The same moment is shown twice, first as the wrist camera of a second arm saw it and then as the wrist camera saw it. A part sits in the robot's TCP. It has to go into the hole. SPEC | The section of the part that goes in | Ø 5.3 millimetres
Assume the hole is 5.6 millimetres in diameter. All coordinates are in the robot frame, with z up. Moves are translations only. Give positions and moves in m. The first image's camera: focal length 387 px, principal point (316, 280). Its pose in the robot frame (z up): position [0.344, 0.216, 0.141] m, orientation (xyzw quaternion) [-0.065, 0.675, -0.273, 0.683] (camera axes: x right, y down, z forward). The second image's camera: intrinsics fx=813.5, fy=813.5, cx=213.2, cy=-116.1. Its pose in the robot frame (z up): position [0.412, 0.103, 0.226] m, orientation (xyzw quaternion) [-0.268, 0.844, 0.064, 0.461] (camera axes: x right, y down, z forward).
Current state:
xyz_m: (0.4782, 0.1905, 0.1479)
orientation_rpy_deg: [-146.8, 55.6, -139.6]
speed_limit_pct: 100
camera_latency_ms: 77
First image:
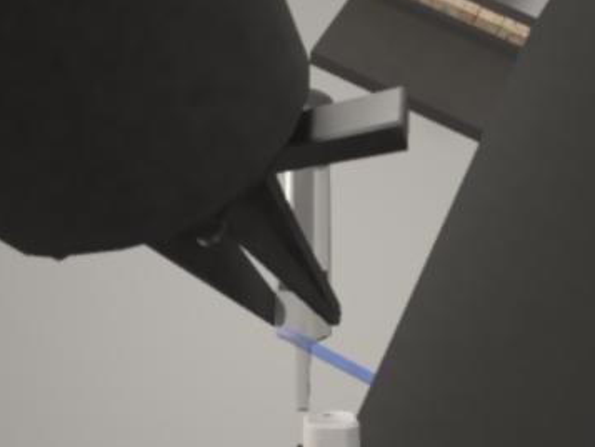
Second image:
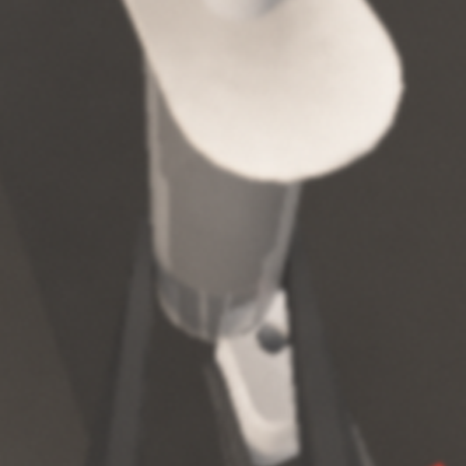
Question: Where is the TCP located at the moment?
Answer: (0.4782, 0.1905, 0.1479)

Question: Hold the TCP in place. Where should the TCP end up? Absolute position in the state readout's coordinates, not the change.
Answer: (0.4782, 0.1905, 0.1479)
